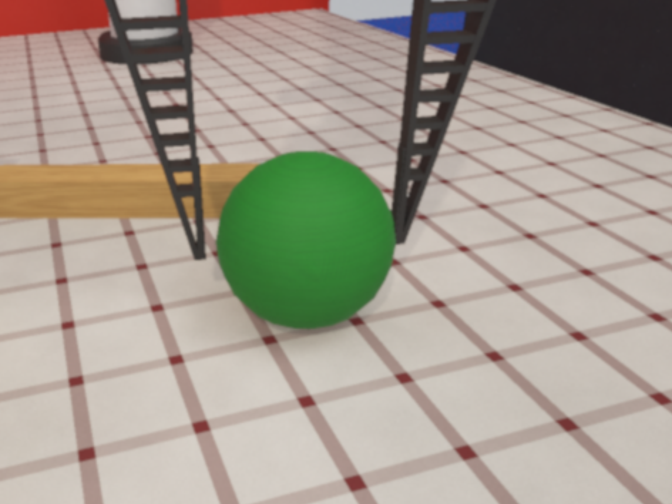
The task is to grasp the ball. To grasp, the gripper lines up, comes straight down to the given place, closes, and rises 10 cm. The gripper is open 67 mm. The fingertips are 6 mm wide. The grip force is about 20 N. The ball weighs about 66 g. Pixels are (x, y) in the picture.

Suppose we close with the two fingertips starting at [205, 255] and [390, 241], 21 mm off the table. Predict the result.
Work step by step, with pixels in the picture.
Way in: clear.
The fingers overlap it by 37 mm from their tips.
Width at the pads: 57 mm
Once gripped, the pads press on it about 10° from head-on.
Weight: about 66 g
Center of mass: [304, 241], 10 mm horizontally from the middle of where it's gripped
The pads can hold that.
Answer: It's held firmly, and lifts cleanly.
